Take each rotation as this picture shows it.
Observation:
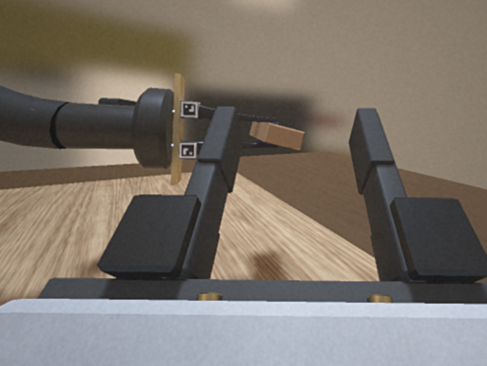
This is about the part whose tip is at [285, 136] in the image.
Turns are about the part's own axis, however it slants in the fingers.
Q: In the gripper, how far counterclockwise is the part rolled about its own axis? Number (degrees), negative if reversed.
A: -12
